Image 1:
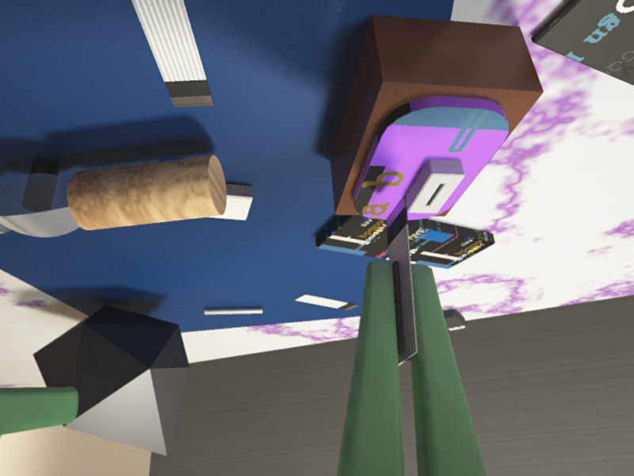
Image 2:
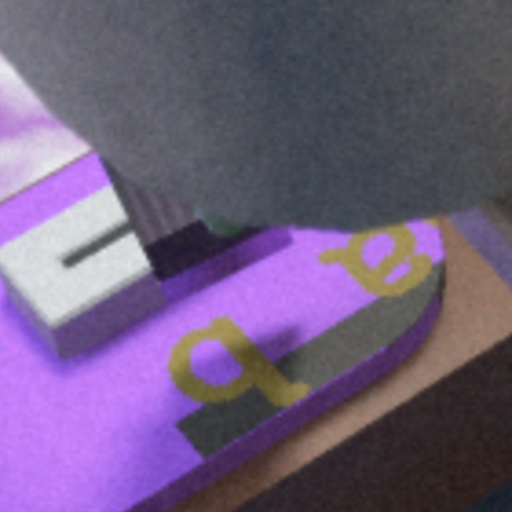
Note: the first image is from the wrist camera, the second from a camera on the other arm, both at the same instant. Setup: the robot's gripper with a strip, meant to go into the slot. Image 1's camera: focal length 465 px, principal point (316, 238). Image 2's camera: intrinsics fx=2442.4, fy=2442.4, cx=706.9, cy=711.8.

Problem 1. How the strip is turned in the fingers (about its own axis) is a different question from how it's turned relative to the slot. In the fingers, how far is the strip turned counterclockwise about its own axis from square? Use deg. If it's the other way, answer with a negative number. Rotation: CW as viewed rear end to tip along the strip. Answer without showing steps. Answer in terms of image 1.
-10

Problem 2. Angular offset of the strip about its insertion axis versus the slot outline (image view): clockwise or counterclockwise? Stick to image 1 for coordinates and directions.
clockwise

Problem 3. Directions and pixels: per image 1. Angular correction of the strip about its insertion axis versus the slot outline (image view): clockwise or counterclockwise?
counterclockwise

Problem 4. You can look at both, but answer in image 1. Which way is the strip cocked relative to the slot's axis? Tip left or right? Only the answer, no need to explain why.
right

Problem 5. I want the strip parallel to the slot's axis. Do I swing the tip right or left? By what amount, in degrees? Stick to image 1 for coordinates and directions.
4 degrees left

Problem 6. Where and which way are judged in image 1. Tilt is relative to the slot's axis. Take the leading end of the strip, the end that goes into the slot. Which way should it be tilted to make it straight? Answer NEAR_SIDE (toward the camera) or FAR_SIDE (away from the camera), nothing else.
NEAR_SIDE

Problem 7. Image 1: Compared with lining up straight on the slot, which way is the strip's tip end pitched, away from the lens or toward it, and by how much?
Away from the lens, 10°
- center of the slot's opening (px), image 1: (434, 195)
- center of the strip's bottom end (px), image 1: (395, 207)
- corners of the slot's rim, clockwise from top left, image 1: (440, 184), (444, 184), (429, 206), (425, 206)
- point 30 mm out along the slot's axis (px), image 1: (455, 295)
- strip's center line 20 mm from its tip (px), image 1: (399, 266)
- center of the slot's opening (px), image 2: (124, 227)
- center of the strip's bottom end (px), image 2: (230, 271)
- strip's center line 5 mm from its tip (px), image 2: (218, 243)
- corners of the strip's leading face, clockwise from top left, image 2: (166, 299), (291, 237), (294, 244), (169, 306)
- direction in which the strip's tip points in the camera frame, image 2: [0.00, 0.28, 0.96]
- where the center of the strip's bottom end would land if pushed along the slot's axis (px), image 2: (233, 285)
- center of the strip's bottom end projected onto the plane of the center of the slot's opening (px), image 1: (395, 201)
